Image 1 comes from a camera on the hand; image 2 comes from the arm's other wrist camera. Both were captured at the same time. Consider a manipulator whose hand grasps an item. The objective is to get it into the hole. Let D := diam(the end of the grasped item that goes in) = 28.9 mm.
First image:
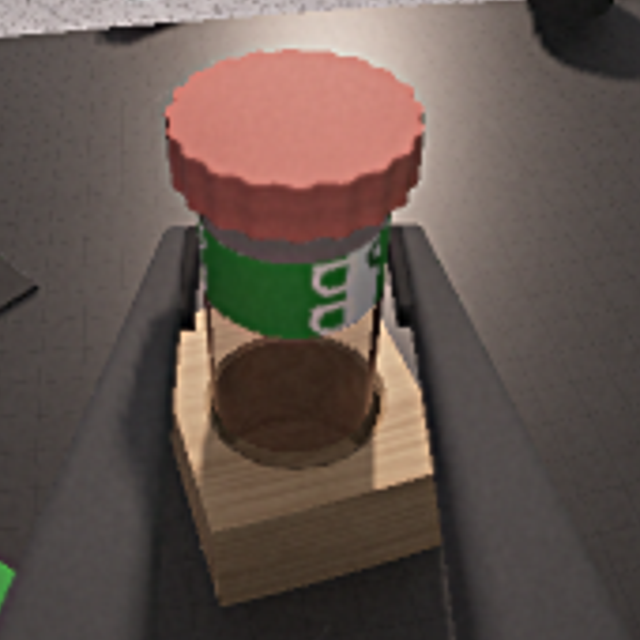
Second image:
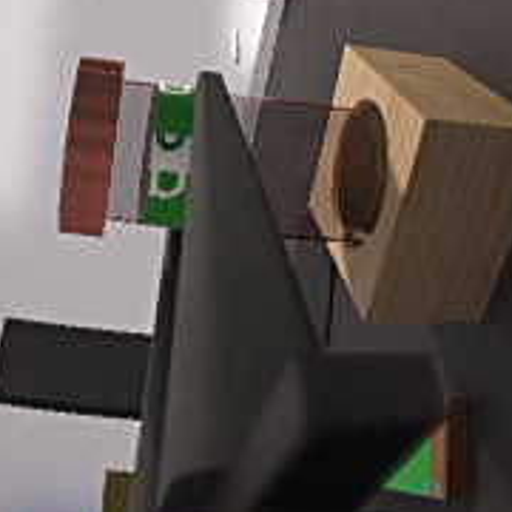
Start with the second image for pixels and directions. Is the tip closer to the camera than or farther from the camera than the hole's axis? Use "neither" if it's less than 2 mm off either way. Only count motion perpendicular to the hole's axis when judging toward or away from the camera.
neither
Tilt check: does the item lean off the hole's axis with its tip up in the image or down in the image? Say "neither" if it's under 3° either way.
neither
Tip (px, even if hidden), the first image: [292, 392]
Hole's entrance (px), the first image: [295, 396]
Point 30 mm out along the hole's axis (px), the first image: [297, 275]
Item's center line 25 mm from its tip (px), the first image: [293, 291]
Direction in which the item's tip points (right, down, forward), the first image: [0.01, 0.85, 0.52]
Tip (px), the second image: [350, 175]
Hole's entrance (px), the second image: [357, 174]
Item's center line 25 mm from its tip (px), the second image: [237, 164]
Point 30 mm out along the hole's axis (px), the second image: [220, 160]
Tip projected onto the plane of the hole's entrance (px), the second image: [356, 176]
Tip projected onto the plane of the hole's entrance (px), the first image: [292, 397]
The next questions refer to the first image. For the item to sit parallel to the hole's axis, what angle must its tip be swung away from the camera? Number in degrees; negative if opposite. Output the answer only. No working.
0
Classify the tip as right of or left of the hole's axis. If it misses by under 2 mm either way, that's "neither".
neither
